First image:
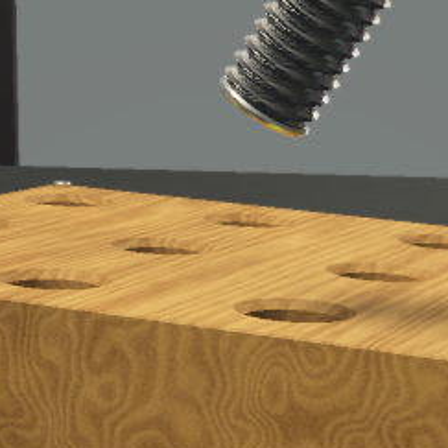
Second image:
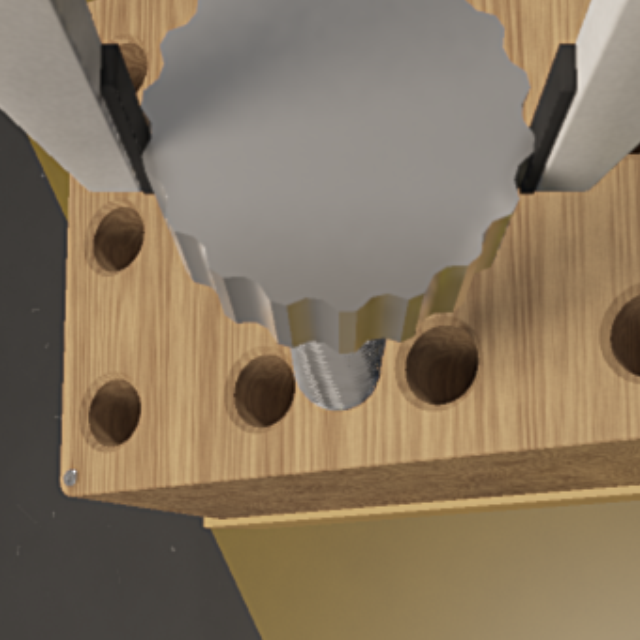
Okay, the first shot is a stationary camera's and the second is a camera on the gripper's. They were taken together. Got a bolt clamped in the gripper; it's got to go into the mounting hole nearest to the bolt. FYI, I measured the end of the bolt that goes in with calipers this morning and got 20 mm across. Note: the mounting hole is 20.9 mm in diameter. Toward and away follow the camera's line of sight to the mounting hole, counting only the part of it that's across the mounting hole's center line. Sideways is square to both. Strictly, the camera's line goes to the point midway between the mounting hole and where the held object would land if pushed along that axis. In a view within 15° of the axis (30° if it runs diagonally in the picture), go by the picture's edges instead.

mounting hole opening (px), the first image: [294, 310]
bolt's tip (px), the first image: [261, 109]
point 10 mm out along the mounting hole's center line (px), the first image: [297, 260]
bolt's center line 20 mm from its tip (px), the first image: [317, 20]
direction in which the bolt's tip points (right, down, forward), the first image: [-0.52, 0.75, 0.42]
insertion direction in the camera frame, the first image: [-0.05, 0.96, 0.27]
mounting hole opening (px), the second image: [437, 363]
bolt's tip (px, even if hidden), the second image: [338, 370]
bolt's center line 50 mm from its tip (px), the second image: [337, 306]
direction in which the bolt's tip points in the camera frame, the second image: [0.00, 0.17, 0.99]
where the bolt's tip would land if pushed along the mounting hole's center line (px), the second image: [417, 401]
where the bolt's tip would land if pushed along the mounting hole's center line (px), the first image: [250, 313]
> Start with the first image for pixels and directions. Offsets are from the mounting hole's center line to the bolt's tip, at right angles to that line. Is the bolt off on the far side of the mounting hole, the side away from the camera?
No
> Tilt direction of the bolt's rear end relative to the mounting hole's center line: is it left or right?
right
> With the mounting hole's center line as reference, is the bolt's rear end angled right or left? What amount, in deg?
right, 29°
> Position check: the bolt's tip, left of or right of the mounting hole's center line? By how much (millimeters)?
left, 9 mm
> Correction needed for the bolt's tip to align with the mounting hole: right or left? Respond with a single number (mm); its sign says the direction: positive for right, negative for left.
9
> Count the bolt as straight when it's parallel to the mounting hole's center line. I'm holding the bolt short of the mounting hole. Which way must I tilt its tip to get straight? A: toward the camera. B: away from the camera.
A
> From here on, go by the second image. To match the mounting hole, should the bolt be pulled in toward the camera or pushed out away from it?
Pulled in
